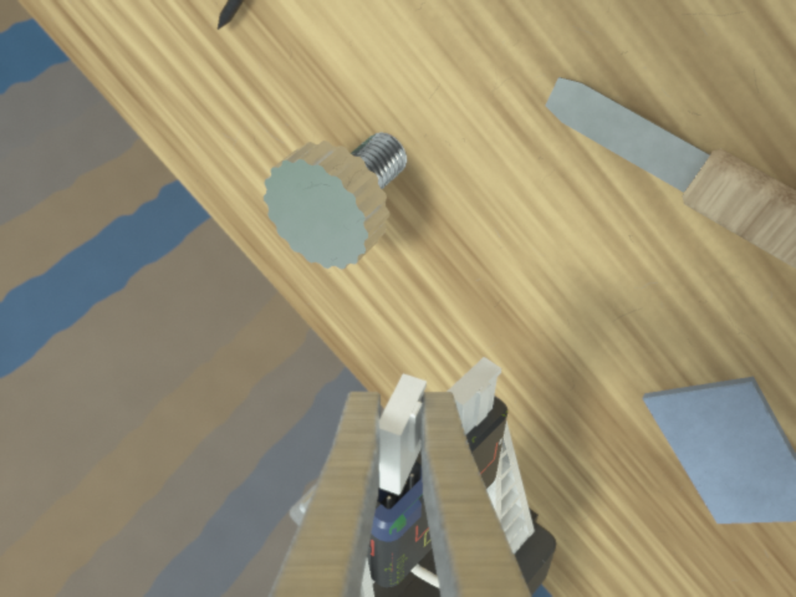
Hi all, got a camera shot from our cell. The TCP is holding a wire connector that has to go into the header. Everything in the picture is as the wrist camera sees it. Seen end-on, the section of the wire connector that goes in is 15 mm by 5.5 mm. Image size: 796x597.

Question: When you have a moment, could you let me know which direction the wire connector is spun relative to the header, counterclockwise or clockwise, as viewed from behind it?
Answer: Counterclockwise
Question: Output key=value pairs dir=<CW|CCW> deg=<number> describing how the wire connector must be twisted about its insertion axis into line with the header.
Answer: dir=CW deg=20.0
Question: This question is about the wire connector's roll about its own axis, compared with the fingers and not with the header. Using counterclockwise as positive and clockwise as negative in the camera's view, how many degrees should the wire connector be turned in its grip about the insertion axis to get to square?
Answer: +21.9°
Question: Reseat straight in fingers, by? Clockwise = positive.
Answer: -21.9°
